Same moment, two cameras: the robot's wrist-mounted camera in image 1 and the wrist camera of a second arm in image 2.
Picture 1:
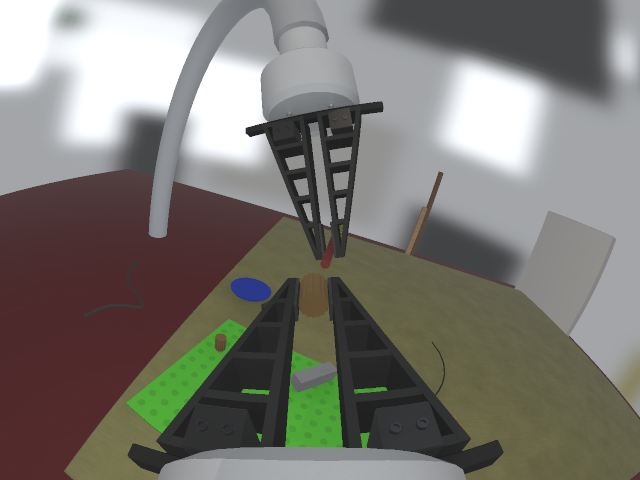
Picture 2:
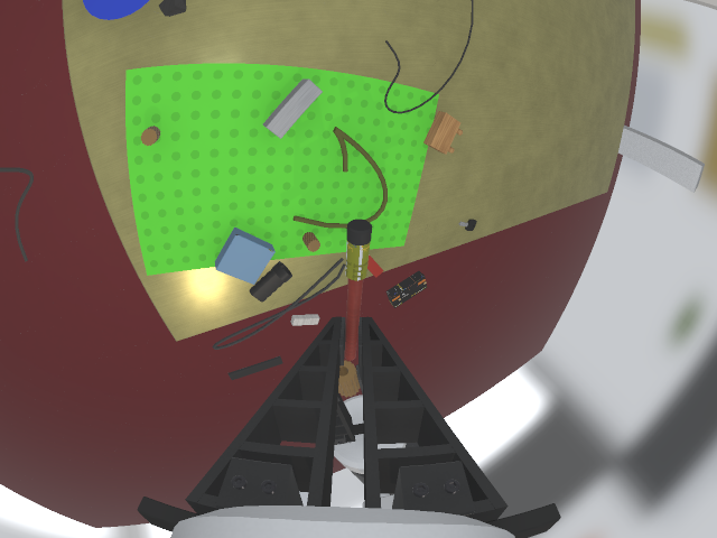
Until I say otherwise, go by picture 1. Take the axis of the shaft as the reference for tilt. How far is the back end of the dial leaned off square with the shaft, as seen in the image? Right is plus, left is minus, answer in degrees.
10°

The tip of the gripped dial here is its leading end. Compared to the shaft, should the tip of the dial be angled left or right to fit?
Right.

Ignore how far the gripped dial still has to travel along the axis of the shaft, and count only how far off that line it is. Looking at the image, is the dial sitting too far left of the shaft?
Yes

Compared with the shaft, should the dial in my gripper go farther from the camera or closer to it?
It should go closer to the camera.

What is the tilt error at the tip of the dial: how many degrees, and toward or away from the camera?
4° away from the camera

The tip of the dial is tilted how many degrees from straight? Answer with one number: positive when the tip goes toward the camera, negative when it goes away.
-4°

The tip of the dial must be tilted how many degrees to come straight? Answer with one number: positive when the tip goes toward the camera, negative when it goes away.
+4°
